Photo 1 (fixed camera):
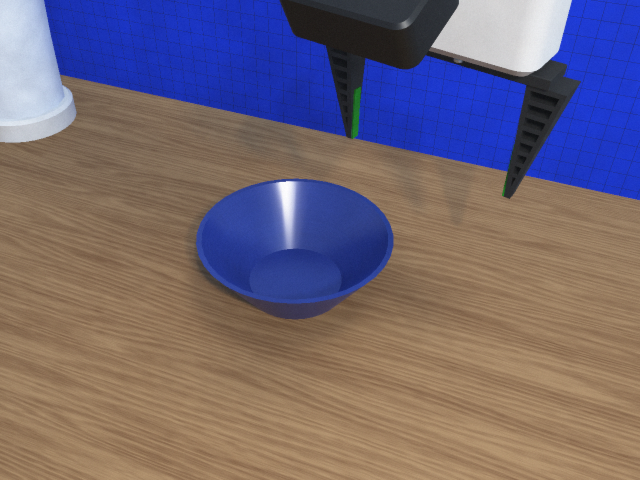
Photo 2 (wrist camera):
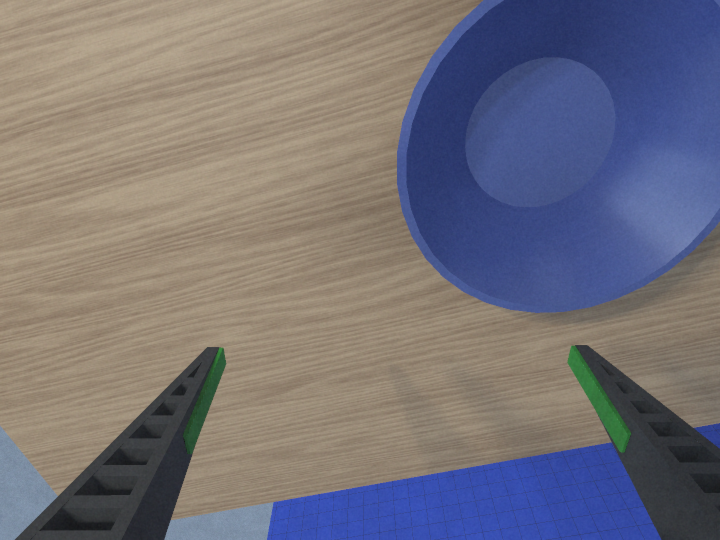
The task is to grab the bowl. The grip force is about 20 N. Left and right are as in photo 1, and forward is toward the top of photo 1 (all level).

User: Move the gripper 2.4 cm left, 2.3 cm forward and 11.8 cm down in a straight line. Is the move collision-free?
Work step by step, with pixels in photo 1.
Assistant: Path of the gripper's tip: (425, 163) to (369, 281)
Height above the table: 10.5 cm to -1.2 cm
After 8.5 cm, a finger hits the bowl at (322, 219).
Answer: No
